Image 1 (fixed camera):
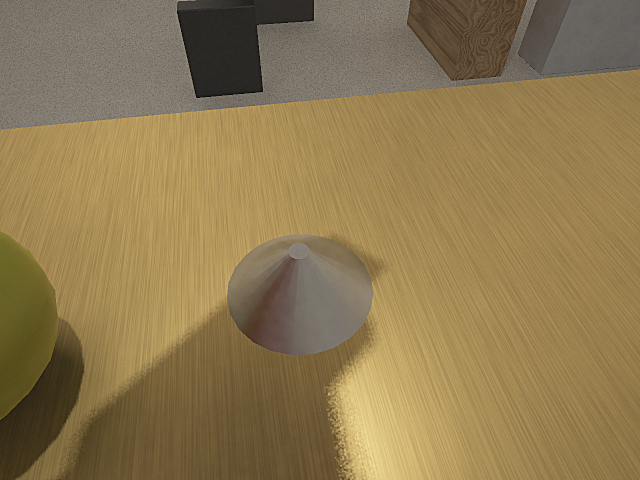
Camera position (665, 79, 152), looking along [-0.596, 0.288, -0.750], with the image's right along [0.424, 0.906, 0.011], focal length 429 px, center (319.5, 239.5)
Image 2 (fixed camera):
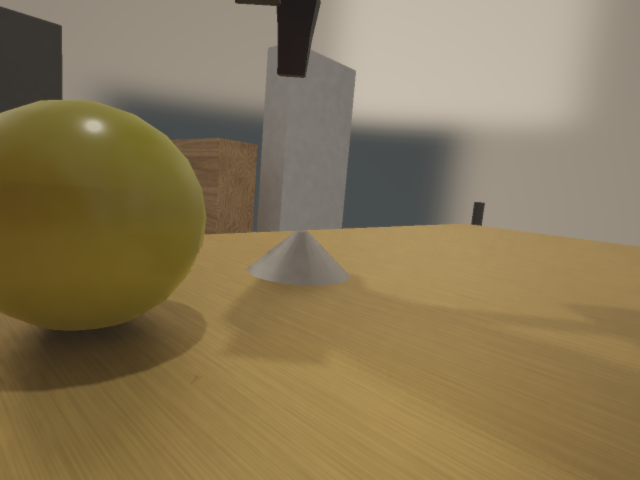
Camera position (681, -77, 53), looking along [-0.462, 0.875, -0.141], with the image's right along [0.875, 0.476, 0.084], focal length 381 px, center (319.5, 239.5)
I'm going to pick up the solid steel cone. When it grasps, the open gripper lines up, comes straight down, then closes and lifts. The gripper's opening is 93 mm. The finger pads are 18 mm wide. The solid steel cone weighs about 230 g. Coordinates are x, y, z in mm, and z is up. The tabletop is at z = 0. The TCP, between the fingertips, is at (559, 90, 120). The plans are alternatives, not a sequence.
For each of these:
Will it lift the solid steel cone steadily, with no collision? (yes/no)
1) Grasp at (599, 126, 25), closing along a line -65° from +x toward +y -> no
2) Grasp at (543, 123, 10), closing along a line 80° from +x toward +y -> no
